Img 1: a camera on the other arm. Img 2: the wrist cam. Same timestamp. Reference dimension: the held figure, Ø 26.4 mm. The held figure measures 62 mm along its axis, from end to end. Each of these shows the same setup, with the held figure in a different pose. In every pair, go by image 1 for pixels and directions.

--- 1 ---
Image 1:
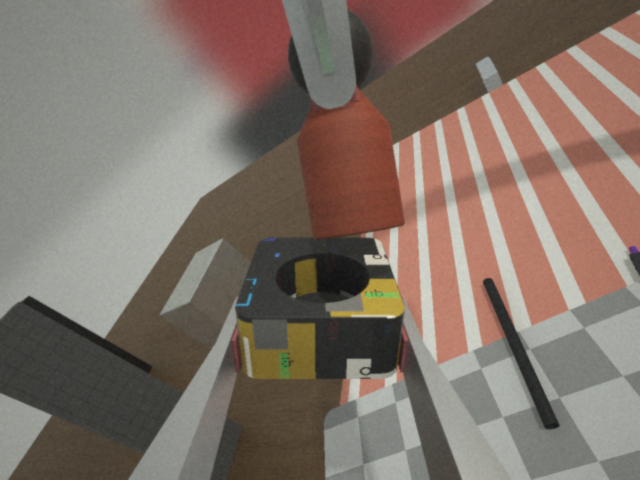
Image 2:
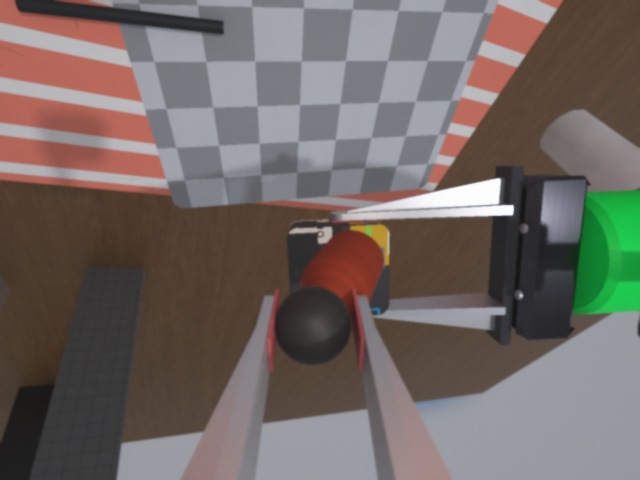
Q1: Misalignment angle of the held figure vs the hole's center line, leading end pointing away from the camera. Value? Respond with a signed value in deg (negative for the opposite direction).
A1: -22
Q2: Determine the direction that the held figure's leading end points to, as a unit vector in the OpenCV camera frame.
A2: [0.16, 0.99, 0.05]

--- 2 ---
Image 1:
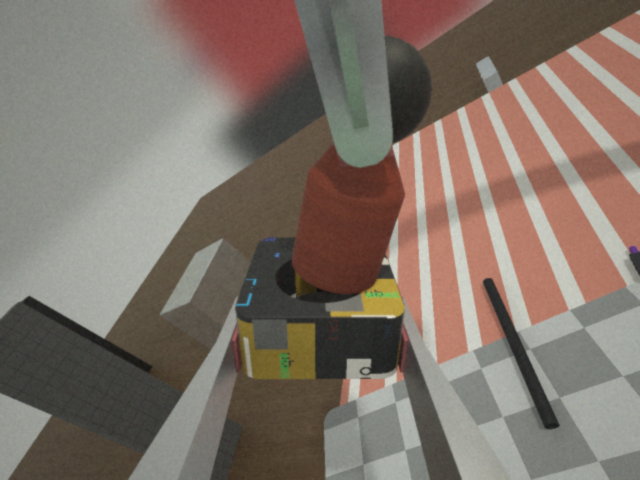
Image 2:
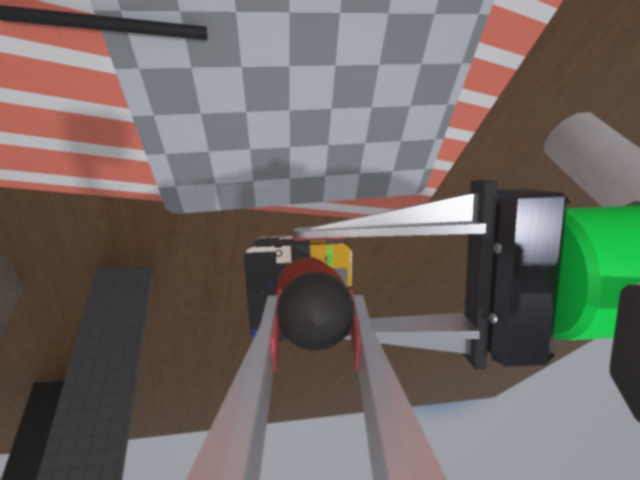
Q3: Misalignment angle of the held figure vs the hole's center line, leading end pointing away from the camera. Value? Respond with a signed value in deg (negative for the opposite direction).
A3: 4
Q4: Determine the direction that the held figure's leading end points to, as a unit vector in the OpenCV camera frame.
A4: [-0.19, 0.85, 0.50]
